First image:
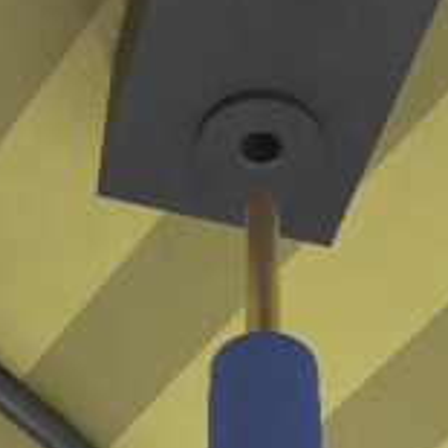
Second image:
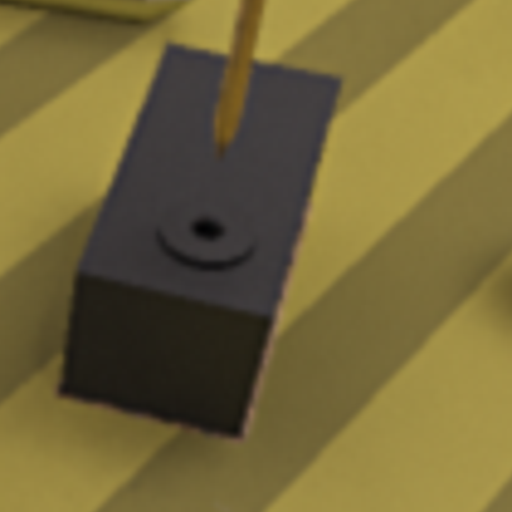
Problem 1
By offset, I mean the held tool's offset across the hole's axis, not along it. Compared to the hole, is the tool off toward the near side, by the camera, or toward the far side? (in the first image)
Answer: Toward the near side, 4.0 mm.

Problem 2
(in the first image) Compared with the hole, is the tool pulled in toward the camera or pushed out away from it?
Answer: Pulled in

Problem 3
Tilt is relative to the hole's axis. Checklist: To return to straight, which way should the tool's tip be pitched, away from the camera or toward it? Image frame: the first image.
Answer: The tip should be pitched 7° toward the camera.

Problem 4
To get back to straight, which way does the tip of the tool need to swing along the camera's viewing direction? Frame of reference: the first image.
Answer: Toward the camera

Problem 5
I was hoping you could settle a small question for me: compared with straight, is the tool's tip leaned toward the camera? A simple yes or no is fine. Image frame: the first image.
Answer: No
